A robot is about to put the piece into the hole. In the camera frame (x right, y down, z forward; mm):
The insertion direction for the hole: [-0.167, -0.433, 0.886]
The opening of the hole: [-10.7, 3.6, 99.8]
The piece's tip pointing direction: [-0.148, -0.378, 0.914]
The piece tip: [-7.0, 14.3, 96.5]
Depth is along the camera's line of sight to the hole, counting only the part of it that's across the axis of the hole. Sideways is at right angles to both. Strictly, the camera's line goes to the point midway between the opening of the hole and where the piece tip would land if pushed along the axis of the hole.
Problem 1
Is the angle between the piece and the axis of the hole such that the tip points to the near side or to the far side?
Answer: far side
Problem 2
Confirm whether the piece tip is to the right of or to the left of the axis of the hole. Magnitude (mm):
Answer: right, 1.4 mm
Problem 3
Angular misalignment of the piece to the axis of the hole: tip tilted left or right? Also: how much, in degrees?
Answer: right, 1°
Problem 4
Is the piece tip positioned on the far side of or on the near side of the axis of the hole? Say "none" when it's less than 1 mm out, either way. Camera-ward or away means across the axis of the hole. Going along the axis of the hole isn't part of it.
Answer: far side
